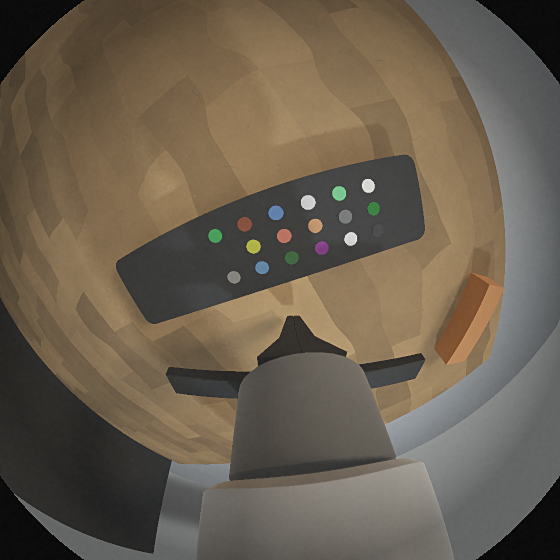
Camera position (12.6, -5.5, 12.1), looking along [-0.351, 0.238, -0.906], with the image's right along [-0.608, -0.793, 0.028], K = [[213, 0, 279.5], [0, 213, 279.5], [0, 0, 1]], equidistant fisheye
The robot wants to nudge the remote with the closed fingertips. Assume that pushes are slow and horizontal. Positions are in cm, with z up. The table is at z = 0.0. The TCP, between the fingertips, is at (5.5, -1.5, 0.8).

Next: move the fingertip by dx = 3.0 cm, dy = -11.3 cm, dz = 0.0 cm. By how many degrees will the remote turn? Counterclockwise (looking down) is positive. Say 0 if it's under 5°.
16
